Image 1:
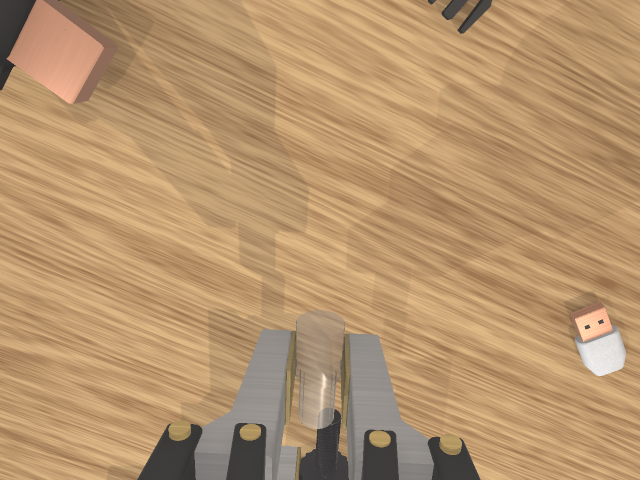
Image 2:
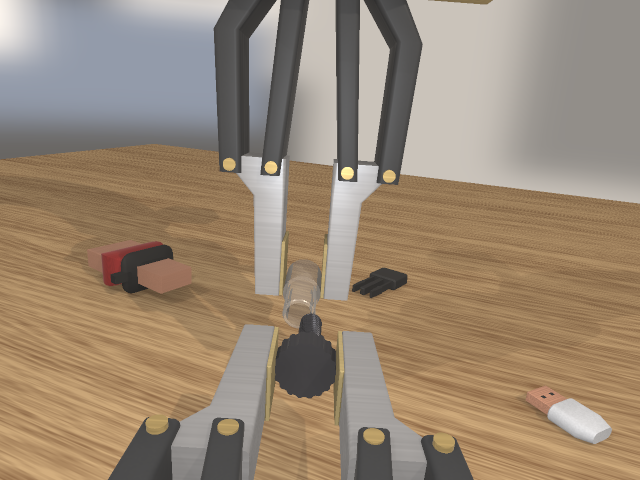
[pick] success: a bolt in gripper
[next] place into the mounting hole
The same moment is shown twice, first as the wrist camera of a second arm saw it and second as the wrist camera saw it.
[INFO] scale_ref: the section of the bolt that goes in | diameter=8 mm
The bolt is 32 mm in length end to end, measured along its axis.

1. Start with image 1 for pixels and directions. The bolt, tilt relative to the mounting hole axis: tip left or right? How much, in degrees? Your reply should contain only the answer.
right, 1.0°
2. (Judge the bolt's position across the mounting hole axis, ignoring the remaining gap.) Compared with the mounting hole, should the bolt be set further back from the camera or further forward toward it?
Further forward
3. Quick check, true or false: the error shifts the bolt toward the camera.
False
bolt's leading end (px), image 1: (329, 415)
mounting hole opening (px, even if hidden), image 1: (316, 416)
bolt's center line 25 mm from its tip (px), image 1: (325, 469)
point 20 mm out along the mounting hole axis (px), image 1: (313, 460)
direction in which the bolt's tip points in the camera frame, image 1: [0.06, -0.92, -0.39]
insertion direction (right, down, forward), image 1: [0.04, -0.91, -0.40]
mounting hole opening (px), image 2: (298, 314)
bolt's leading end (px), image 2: (311, 322)
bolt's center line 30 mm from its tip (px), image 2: (305, 368)
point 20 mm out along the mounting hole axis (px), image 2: (294, 343)
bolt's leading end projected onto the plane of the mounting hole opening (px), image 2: (311, 321)
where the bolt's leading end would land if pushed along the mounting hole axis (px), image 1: (330, 412)
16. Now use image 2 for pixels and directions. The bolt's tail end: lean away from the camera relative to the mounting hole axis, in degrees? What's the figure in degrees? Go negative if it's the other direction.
-0.8
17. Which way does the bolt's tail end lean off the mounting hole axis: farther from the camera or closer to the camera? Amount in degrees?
closer, 0.8°
